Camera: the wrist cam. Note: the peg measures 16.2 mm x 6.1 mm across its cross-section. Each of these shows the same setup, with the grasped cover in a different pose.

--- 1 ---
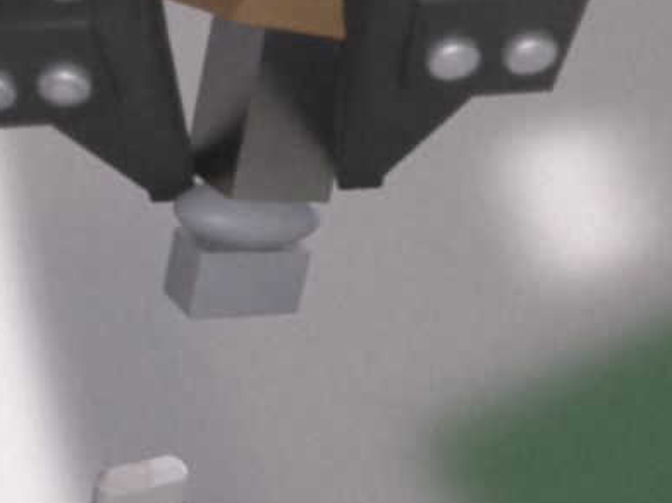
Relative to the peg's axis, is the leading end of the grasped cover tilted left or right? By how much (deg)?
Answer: left, 1°

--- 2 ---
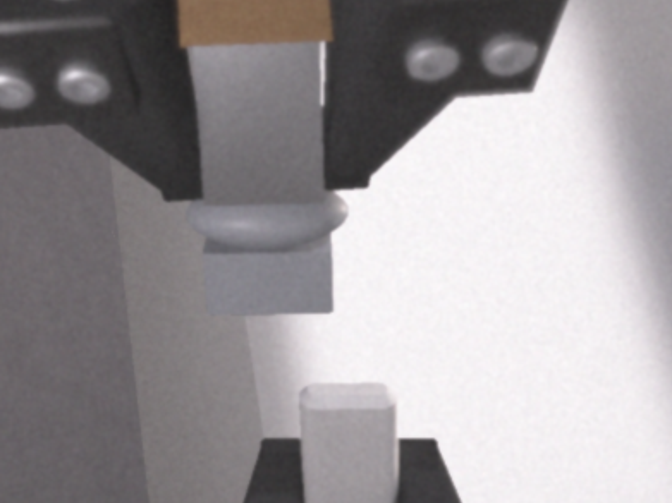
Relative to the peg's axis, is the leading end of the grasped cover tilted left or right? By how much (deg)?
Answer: left, 1°

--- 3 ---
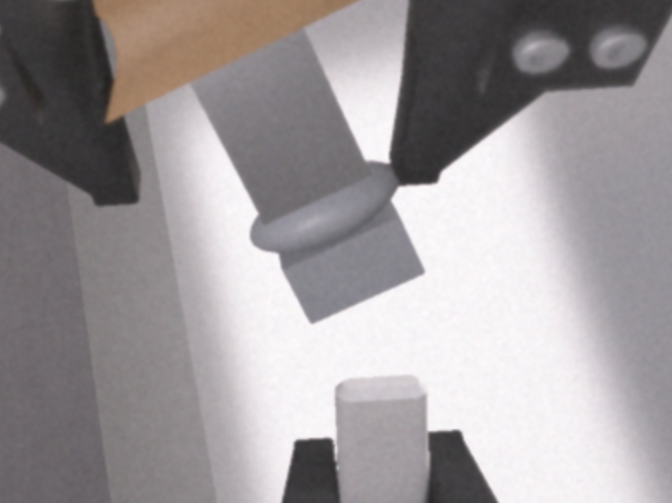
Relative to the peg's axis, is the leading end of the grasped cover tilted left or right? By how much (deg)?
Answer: right, 22°

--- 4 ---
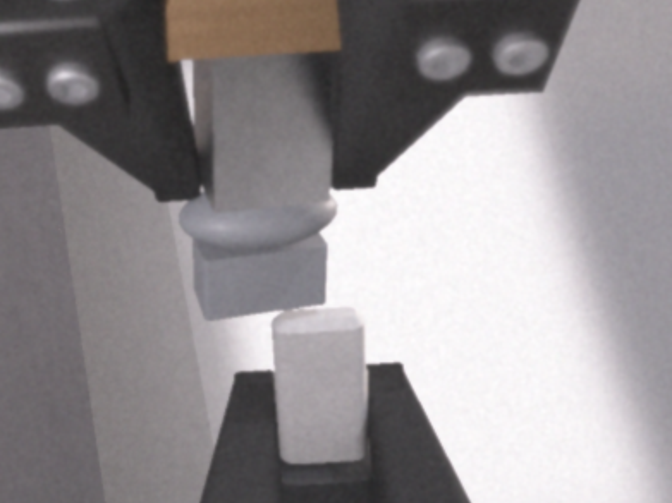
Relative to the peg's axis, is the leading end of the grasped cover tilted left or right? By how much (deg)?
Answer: left, 4°
